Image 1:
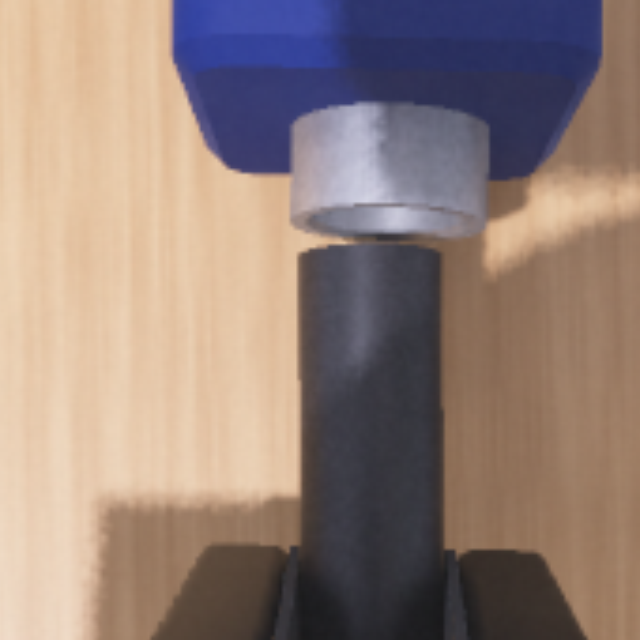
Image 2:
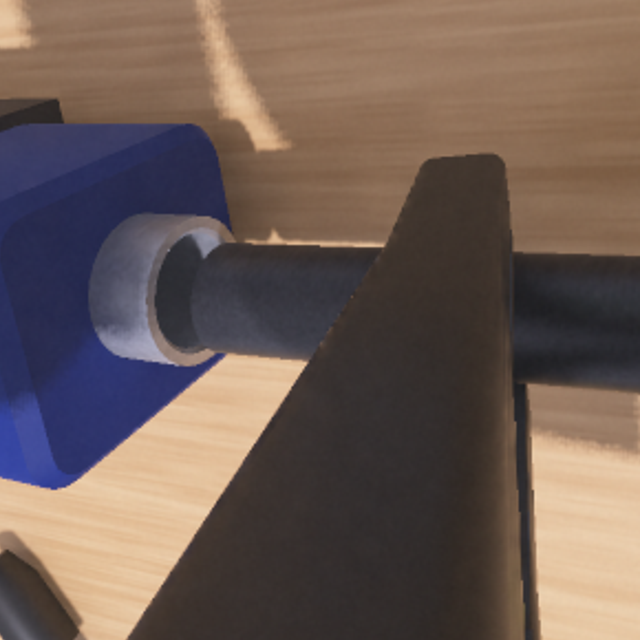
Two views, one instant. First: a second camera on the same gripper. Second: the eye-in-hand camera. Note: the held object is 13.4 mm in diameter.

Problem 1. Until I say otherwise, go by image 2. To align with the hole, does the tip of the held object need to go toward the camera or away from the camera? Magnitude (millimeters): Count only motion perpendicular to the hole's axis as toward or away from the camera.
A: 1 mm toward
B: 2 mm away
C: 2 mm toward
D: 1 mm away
C
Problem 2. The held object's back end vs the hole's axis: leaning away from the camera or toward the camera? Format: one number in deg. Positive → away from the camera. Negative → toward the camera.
-1
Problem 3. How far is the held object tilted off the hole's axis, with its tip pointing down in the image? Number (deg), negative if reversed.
+1
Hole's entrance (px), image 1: (388,224)
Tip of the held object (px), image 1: (370,256)
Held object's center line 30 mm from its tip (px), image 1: (371,579)
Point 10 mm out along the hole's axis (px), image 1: (386,333)
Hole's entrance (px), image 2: (198,290)
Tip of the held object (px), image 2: (227,297)
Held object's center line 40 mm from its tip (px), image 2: (540,317)
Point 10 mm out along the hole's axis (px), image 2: (267,296)
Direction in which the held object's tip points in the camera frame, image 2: [-0.91, 0.02, 0.42]
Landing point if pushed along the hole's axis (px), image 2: (210,295)
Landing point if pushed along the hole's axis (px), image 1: (370,228)
